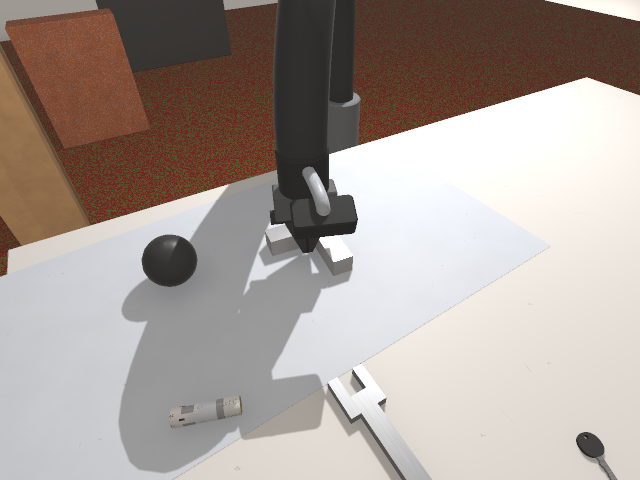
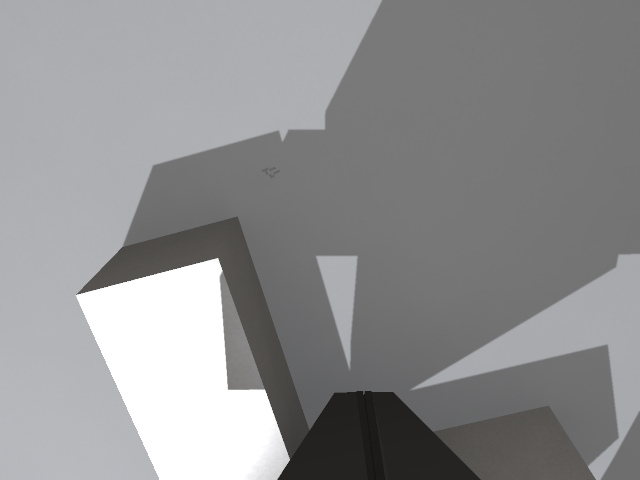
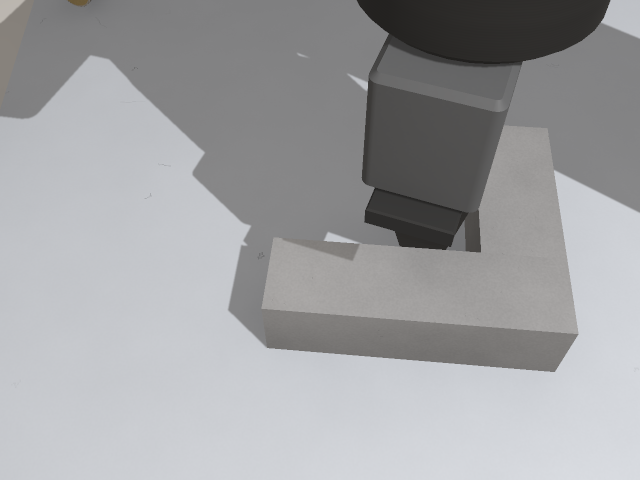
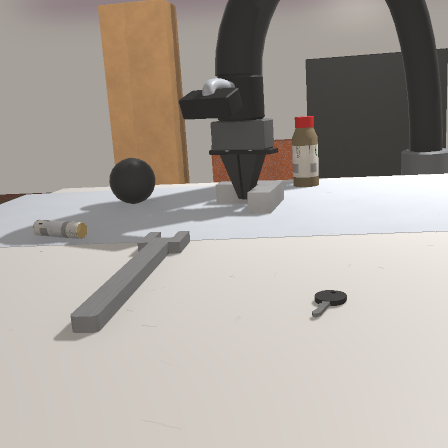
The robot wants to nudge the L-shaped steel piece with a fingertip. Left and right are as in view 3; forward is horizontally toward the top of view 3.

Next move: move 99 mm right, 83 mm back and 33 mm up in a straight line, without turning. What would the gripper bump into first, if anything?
The L-shaped steel piece
